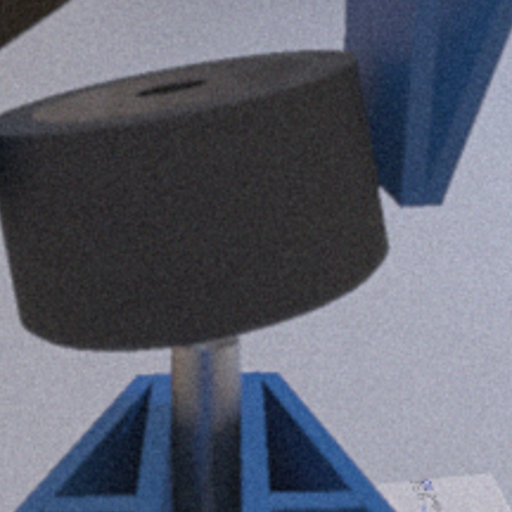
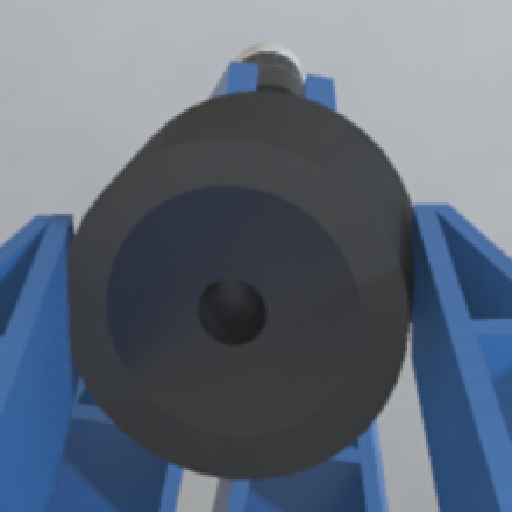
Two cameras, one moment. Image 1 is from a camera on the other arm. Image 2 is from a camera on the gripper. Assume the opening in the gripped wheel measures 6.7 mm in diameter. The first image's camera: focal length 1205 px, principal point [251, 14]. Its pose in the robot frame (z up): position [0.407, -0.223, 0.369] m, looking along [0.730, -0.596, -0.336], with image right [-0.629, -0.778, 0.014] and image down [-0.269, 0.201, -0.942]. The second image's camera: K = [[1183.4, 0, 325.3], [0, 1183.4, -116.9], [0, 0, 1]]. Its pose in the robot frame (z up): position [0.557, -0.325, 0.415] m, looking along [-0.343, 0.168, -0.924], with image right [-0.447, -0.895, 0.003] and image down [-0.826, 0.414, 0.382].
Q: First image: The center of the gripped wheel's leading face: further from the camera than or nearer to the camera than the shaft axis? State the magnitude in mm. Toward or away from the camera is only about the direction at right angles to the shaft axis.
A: Nearer, 2.1 mm
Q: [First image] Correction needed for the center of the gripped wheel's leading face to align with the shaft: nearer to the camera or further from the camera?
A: Further
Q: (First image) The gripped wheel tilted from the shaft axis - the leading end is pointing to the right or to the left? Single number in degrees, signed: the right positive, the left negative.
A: 10
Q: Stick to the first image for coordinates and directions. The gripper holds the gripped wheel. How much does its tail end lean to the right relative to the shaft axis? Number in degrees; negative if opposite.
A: -10
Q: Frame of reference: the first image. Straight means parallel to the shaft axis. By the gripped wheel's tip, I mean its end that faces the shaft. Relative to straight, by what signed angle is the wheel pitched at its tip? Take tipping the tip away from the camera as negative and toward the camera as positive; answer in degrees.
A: -4°
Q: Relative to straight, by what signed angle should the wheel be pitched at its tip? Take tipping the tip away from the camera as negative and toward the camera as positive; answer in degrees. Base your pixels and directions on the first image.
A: +4°
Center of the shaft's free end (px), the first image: [205, 335]
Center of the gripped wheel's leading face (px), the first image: [206, 281]
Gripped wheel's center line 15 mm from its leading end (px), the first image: [176, 121]
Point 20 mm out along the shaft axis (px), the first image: [202, 120]
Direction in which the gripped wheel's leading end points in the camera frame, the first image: [0.18, 0.98, 0.08]
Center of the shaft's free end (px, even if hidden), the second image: [267, 203]
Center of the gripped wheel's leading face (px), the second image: [265, 238]
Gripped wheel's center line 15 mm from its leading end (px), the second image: [238, 298]
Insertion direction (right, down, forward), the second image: [-0.05, -0.05, 1.00]
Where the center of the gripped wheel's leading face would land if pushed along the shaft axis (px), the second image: [265, 222]
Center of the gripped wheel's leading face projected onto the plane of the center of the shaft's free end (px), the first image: [207, 342]
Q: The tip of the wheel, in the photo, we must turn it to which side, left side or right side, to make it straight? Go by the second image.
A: left
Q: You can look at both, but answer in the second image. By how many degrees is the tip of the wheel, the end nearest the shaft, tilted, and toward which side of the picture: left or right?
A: 10° to the right
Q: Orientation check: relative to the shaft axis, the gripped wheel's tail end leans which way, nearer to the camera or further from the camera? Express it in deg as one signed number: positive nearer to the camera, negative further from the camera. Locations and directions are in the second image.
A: -3
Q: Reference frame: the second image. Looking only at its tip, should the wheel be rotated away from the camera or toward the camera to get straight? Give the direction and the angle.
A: Away from the camera, 3°
